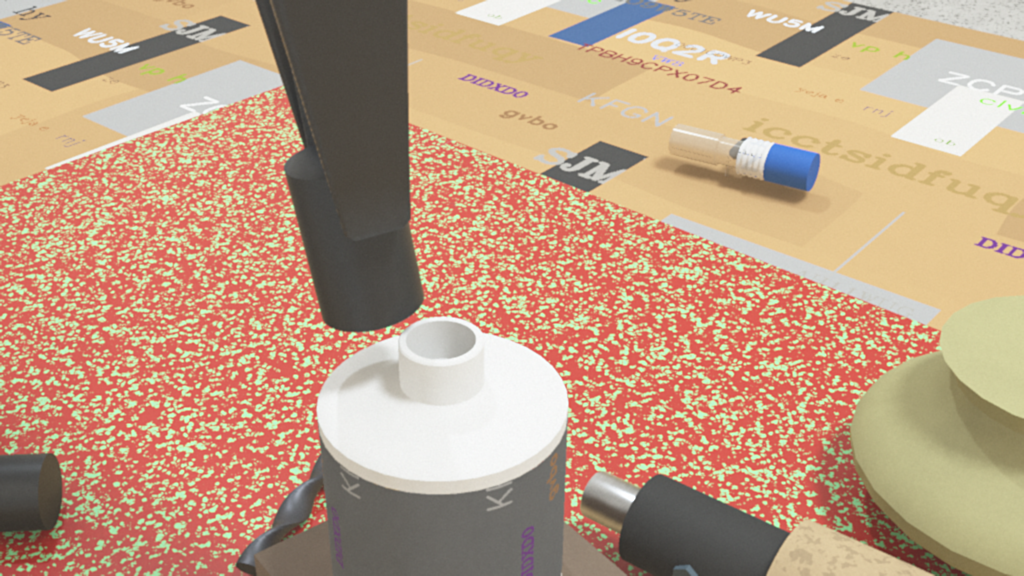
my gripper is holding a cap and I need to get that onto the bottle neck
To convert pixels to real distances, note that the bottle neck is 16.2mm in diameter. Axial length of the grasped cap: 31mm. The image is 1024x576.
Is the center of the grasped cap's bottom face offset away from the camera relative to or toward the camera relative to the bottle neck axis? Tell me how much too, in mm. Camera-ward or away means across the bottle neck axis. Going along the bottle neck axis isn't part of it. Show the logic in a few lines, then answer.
Bottom at x=373, y=306, bottle neck at x=441, y=339
Gap along the axis ≈ 2.8 mm
Pushed straight on, it lands at x=374, y=318
Its miss has a component of 24.1 px away from the camera
Scale that way ≈ 2.89 px/mm
Offset = 24.1 / 2.89 = 8.3 mm
Final answer: Away, 8.3 mm
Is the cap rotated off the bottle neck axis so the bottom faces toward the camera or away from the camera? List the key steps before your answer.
Bottom at x=373, y=306
10 mm back along its center line: x=362, y=260
If it were straight, that would be at x=370, y=261
The difference has a component of 1.9 px away from the camera
At about 2.68 px/mm, that's 1.9 / 2.68 = 0.7 mm
Its back end leans asin(0.7 / 10) = 4° that way, so its bottom points toward the camera
Final answer: Toward
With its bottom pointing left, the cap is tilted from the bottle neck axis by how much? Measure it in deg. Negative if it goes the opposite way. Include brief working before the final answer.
Bottom at x=373, y=306
10 mm back along its center line: x=362, y=260
If it were straight, that would be at x=370, y=261
The difference has a component of 7.9 px left
At about 5.38 px/mm, that's 7.9 / 5.38 = 1.5 mm
Its back end leans asin(1.5 / 10) = 9° that way, so its bottom points right
Final answer: -9
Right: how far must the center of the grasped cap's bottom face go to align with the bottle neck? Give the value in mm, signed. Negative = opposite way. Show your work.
Bottom at x=373, y=306, bottle neck at x=441, y=339
Gap along the axis ≈ 2.8 mm
Pushed straight on, it lands at x=374, y=318
Its miss has a component of 65.9 px left
Scale that way ≈ 5.29 px/mm
Offset = 65.9 / 5.29 = 12.5 mm
Final answer: 12.5
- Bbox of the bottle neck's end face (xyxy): [397, 316, 484, 364]
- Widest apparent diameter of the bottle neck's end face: 86 px
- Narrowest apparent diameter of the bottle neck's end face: 48 px
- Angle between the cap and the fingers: 10°
